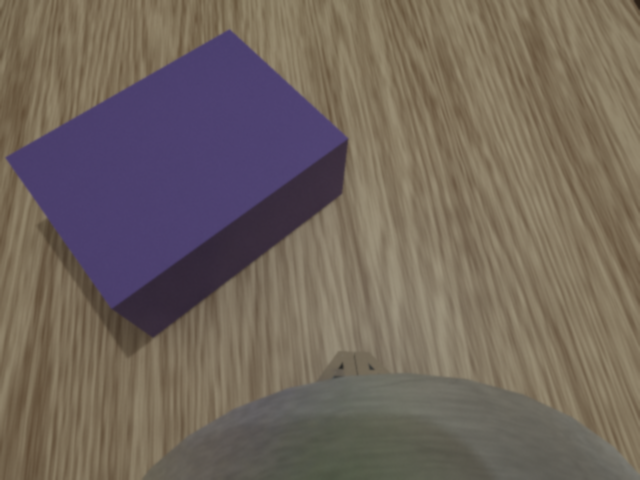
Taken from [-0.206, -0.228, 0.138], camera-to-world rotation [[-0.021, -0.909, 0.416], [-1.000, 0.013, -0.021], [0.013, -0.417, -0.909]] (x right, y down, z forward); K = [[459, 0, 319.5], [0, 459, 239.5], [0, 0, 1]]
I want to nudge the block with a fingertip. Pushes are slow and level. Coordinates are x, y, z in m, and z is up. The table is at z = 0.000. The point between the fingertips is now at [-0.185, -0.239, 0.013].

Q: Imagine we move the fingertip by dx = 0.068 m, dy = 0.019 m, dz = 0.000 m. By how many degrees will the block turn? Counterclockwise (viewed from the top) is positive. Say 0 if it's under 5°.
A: 26

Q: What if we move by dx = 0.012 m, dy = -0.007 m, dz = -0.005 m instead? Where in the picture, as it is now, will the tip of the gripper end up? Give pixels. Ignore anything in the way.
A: [374, 325]

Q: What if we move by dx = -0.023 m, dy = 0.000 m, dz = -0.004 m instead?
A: [355, 458]

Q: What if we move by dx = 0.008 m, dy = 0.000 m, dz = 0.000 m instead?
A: [351, 334]
